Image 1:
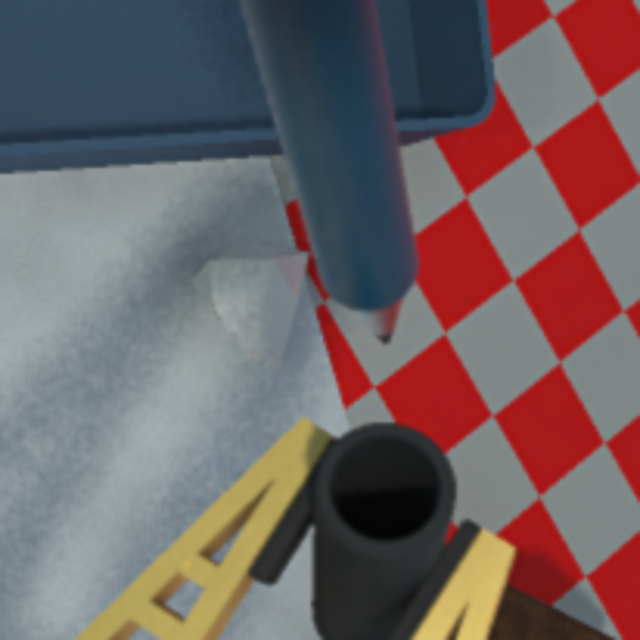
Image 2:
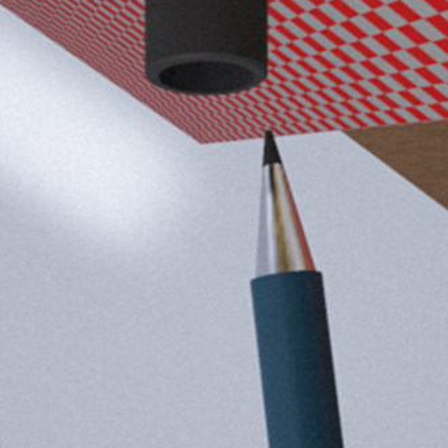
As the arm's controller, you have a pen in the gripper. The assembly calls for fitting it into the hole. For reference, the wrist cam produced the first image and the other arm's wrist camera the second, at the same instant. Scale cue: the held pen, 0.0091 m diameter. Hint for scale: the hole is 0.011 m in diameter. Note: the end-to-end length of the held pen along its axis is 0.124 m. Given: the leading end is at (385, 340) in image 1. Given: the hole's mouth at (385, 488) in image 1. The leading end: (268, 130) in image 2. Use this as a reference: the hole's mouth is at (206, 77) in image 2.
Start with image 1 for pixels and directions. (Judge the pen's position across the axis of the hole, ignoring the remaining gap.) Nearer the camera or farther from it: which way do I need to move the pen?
Nearer the camera.
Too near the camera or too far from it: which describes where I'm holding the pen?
Too far from it.
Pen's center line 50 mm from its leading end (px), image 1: (332, 107)
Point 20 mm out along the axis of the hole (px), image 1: (394, 424)
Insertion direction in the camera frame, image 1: [0.06, 0.31, 0.95]
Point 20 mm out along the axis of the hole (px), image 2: (206, 252)
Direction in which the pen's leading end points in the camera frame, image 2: [-0.11, -0.99, 0.13]
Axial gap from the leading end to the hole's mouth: 2.8 mm
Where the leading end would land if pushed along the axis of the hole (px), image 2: (268, 109)
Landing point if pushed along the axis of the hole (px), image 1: (384, 349)
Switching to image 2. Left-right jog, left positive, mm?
7.4 mm
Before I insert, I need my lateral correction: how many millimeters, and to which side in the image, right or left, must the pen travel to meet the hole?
7.4 mm, left
